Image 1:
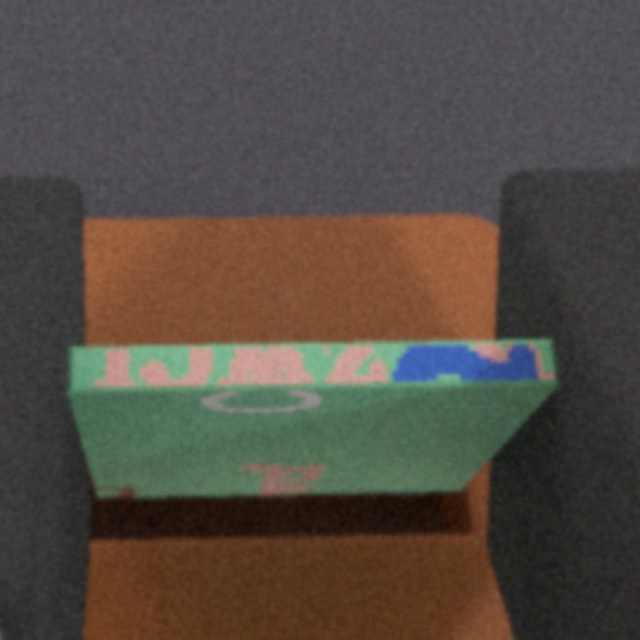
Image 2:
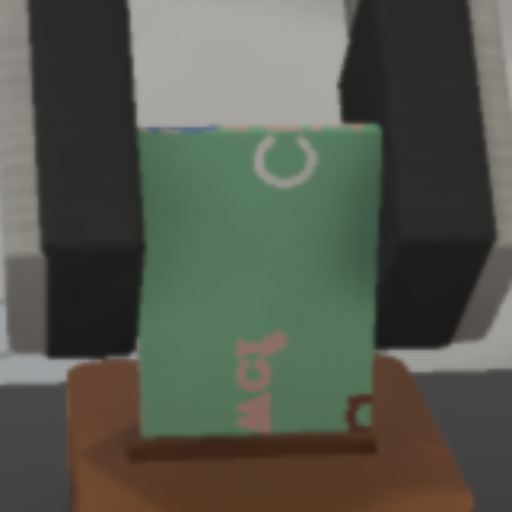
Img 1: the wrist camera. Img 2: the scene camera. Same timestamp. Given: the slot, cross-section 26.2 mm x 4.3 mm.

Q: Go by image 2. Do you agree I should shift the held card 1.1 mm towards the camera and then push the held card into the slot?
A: Not yet. That move goes the wrong way. Shift the held card 1.1 mm away from the camera. Then push it straight in.
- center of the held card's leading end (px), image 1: (278, 477)
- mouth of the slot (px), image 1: (277, 501)
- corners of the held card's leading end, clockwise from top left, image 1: (98, 463), (456, 457), (460, 491), (98, 497)
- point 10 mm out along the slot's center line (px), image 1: (285, 475)
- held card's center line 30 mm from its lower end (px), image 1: (310, 374)
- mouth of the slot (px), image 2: (254, 447)
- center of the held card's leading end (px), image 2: (255, 430)
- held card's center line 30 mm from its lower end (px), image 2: (259, 148)
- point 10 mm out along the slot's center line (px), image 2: (255, 358)
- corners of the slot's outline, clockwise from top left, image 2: (128, 443), (372, 435), (379, 451), (131, 460)
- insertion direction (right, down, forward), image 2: [-0.03, 0.88, 0.47]
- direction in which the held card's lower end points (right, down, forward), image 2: [-0.03, 0.88, 0.47]
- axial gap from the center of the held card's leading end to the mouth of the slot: 2.4 mm
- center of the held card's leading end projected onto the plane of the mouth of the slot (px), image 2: (255, 452)
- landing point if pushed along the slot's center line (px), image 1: (277, 483)
